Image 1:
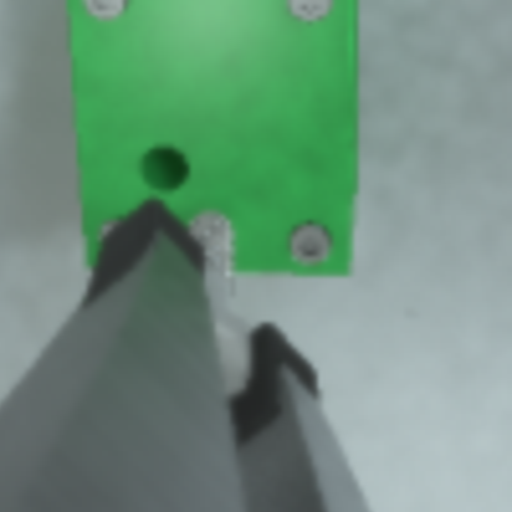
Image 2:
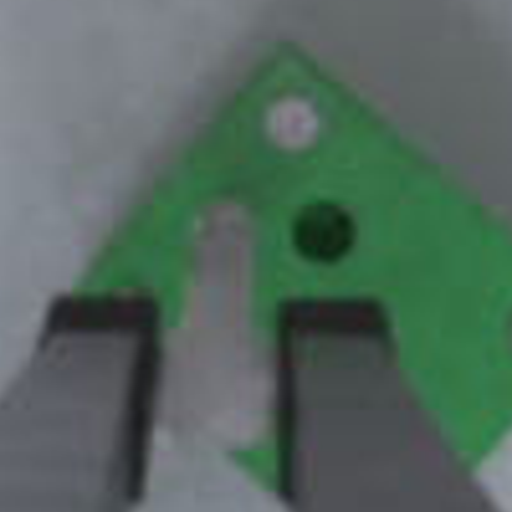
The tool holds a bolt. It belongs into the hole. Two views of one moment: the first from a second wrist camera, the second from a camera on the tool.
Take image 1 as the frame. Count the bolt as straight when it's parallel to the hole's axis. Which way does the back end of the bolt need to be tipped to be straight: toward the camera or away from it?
The back end needs to be tipped away from the camera.
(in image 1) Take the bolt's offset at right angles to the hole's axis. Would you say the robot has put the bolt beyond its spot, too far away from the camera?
Yes
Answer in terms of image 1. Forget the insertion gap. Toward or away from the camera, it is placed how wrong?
Too far away from the camera
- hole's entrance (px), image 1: (164, 168)
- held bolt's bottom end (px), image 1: (210, 232)
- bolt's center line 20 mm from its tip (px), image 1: (207, 284)
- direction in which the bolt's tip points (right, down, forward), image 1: [-0.01, -0.30, 0.95]
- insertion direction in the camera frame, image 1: [0.10, -0.40, 0.91]
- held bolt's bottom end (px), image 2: (222, 228)
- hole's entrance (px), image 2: (324, 232)
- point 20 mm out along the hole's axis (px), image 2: (331, 267)
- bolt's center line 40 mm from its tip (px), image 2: (214, 383)
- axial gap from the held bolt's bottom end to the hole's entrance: 2 mm
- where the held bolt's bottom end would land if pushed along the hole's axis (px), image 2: (223, 225)
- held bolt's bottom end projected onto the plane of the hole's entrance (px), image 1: (212, 227)
